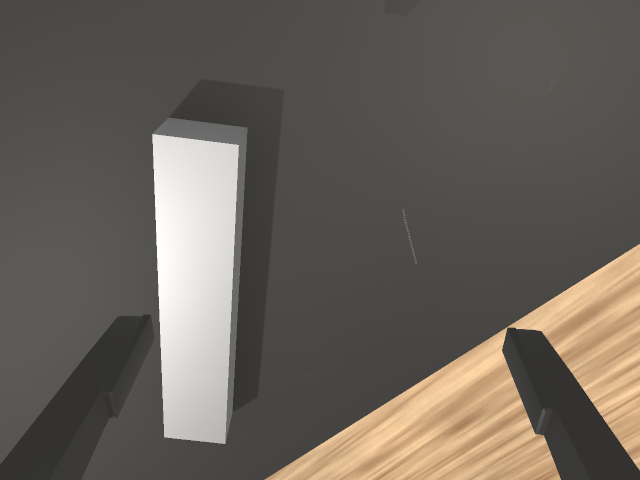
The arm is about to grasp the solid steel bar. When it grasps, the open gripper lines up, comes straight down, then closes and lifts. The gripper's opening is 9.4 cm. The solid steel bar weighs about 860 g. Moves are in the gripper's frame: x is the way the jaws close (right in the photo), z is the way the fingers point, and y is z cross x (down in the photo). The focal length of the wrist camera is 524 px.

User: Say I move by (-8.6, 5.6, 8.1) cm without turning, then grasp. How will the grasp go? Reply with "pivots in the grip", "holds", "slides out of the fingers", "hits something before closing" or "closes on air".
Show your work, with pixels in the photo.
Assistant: Open fingertips: (39, 303) and (243, 310)
Their height above the table: 1.4 cm
Way in: clear.
The fingers overlap it by 0.7 cm from their tips.
Width at the pads: 3.1 cm
Once gripped, the pads press on it head-on.
Weight: about 860 g
Center of mass: (200, 302), 0.1 cm horizontally from the middle of where it's gripped
The pads can hold that.
Answer: holds

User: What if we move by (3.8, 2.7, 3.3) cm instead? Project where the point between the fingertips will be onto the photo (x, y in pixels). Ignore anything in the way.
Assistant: (437, 337)

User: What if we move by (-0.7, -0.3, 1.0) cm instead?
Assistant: (303, 298)

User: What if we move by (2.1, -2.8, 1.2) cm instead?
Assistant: (410, 222)

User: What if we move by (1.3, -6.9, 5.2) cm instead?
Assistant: (381, 30)

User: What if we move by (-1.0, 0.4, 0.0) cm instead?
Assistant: (289, 343)

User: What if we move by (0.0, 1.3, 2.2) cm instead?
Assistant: (328, 319)

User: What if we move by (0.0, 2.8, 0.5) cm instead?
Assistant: (324, 394)

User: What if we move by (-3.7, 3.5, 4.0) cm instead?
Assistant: (225, 332)
